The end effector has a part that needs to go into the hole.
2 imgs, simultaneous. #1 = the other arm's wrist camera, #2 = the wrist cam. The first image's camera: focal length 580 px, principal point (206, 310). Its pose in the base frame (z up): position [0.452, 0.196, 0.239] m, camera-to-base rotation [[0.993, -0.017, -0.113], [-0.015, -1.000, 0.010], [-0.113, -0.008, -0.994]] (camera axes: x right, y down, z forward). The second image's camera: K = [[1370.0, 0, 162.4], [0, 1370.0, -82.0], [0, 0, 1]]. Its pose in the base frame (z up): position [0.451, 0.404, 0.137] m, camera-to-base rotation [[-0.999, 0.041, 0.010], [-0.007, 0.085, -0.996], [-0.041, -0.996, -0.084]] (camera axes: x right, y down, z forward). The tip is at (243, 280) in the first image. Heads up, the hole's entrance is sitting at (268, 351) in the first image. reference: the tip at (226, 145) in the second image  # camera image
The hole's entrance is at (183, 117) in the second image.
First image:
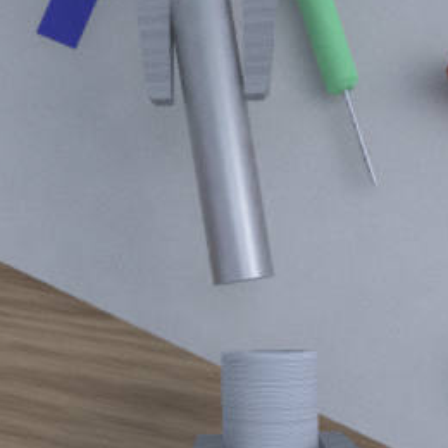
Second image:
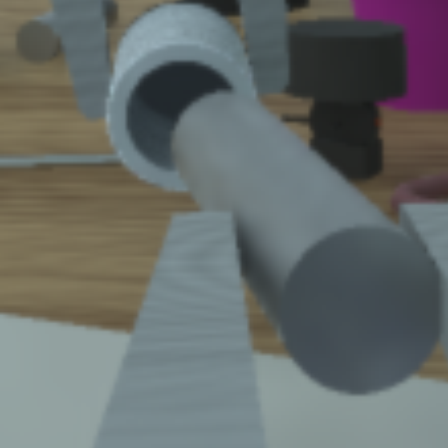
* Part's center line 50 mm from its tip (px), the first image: (213, 92)
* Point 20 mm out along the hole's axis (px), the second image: (184, 152)
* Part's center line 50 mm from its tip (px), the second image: (306, 241)
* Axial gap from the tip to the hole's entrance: 19 mm
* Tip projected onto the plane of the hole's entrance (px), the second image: (221, 113)
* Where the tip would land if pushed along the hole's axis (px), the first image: (244, 351)
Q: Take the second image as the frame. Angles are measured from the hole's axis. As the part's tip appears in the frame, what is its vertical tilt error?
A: Tip tilted down
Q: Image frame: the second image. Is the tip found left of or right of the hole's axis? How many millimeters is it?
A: Right, 6 mm
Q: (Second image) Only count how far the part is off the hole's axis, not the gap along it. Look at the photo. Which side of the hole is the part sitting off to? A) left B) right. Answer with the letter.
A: B
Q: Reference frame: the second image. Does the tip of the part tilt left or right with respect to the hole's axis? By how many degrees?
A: Left, 8°
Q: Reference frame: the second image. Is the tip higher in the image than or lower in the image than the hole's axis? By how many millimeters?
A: Higher, 1 mm
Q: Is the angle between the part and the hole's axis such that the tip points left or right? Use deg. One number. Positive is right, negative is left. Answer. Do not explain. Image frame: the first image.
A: 8
